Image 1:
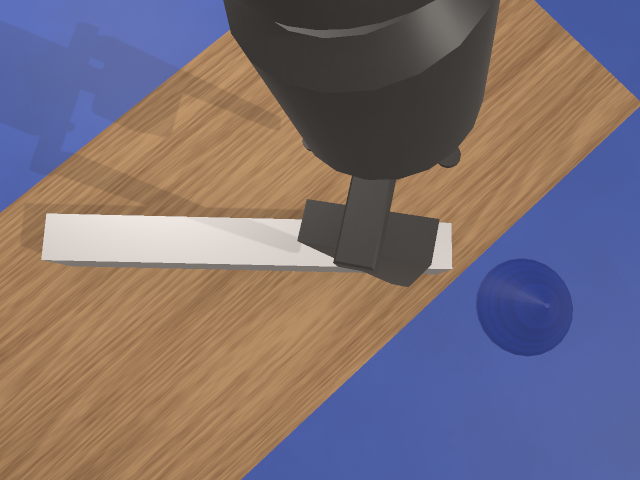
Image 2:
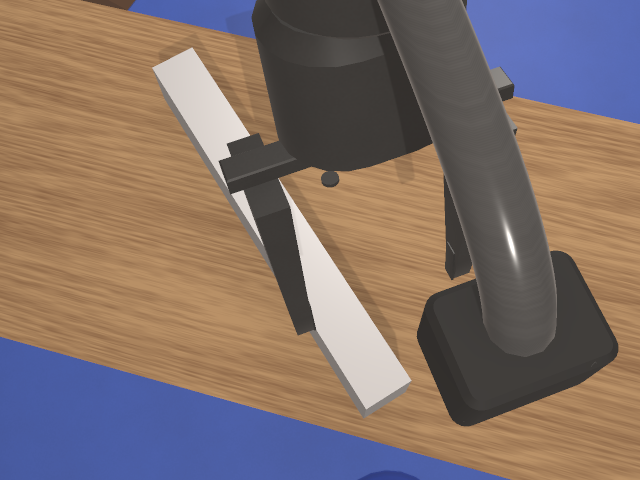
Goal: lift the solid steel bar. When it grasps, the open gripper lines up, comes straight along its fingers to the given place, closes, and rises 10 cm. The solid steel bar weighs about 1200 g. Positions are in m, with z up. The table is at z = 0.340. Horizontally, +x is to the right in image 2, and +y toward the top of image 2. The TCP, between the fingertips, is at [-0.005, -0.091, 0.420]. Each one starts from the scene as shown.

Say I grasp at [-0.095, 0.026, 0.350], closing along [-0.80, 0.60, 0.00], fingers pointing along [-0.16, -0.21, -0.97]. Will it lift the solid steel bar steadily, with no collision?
No

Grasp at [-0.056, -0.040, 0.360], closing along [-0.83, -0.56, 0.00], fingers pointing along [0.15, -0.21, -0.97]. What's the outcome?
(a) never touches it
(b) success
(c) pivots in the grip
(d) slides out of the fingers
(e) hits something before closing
b
